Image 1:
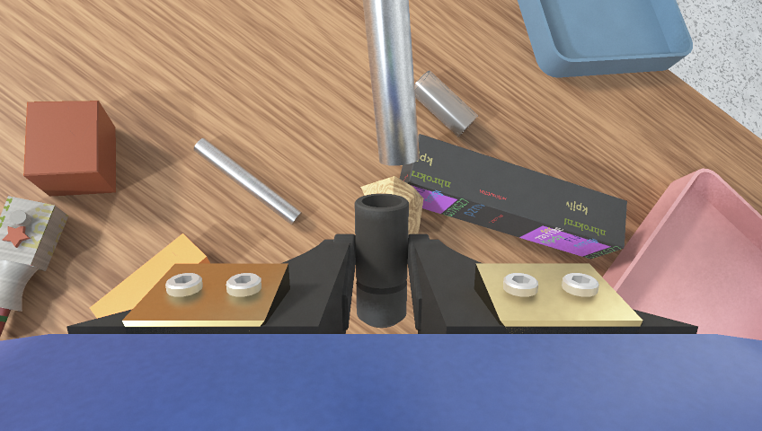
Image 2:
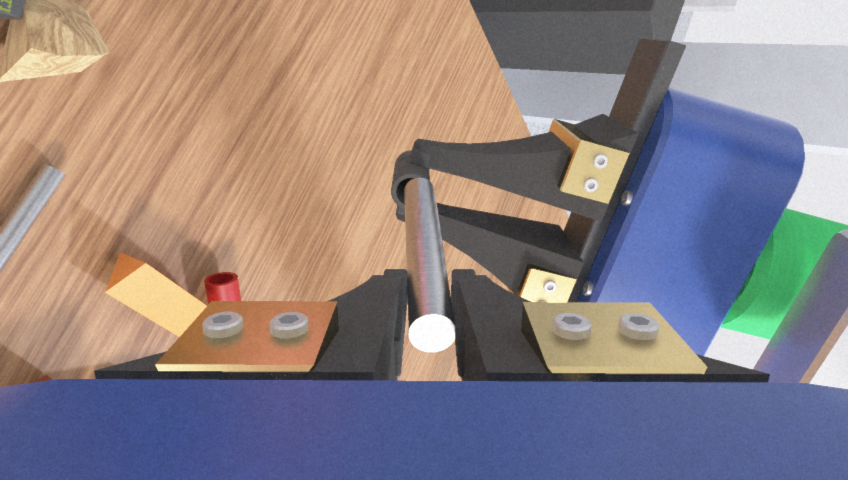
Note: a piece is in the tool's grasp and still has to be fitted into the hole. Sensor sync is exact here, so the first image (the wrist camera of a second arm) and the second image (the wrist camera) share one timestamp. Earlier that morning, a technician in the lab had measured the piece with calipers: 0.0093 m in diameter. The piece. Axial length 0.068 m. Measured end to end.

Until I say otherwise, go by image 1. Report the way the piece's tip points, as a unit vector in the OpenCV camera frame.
[0.10, 0.91, 0.39]

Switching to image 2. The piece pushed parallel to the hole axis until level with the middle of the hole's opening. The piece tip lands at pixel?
[419, 181]

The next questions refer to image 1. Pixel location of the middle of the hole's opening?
[381, 201]

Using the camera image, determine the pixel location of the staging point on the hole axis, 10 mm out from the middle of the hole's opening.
[381, 160]

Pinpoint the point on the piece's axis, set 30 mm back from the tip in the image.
[387, 19]

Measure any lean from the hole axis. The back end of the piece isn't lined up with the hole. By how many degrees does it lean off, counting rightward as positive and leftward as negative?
-6°

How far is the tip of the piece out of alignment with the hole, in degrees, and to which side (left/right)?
6 degrees, right

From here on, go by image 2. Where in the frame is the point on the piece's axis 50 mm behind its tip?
[427, 282]

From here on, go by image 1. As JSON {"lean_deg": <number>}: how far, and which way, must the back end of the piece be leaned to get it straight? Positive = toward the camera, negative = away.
{"lean_deg": -4}

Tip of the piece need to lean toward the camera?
Yes

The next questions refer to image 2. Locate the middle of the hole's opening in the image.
[410, 192]

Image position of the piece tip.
[419, 191]

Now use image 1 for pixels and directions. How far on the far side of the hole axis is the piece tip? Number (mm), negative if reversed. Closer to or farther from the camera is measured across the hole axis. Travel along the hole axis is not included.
-1.7

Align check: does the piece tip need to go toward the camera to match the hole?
no

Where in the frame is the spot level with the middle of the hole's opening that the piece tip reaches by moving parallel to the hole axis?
[398, 203]

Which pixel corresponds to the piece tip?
[399, 159]

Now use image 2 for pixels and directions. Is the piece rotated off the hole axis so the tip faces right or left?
left

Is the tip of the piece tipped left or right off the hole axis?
left
